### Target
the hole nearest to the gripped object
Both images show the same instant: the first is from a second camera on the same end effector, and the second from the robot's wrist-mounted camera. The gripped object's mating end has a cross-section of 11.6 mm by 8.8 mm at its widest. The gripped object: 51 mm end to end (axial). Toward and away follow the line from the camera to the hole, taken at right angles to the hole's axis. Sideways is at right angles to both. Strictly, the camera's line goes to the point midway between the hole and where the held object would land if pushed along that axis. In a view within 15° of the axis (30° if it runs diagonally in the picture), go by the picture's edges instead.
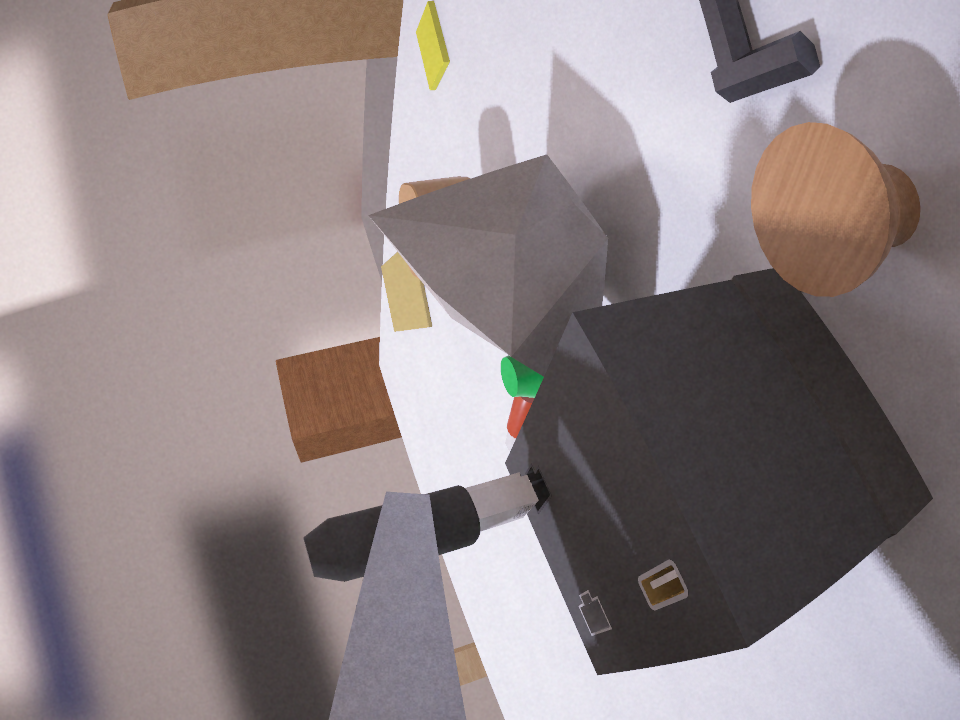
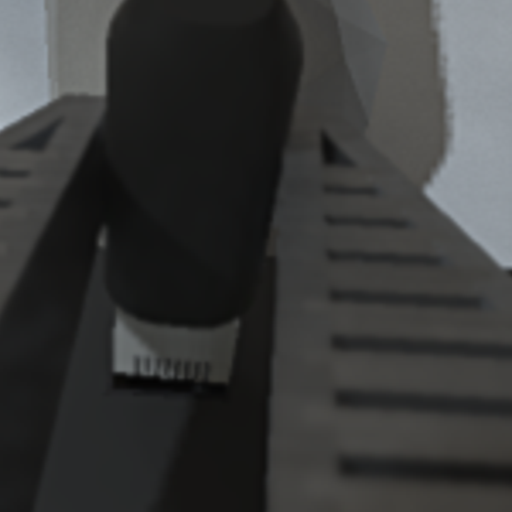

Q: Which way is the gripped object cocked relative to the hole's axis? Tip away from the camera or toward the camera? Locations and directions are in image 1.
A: away
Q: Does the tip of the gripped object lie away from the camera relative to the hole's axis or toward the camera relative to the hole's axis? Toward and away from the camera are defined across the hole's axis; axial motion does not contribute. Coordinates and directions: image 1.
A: toward
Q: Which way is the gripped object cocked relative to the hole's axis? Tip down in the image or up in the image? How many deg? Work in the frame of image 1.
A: down, 1 degree
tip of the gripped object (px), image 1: [525, 496]
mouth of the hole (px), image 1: [538, 490]
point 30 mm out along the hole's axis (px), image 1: [417, 529]
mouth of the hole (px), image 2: [171, 362]
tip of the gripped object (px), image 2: [174, 349]
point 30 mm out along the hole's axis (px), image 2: [157, 186]
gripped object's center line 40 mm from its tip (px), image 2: [201, 90]
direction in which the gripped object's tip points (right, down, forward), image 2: [-0.10, 0.69, 0.72]
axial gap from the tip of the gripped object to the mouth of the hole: 4 mm
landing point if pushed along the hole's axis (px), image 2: [175, 367]
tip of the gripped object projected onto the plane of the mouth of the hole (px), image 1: [539, 492]
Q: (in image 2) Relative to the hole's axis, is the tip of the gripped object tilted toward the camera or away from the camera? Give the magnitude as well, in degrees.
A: away, 1 degree
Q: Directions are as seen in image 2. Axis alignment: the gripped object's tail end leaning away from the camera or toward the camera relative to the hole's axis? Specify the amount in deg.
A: toward, 1 degree
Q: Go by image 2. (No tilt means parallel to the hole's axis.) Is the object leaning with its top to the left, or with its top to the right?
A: Top to the right
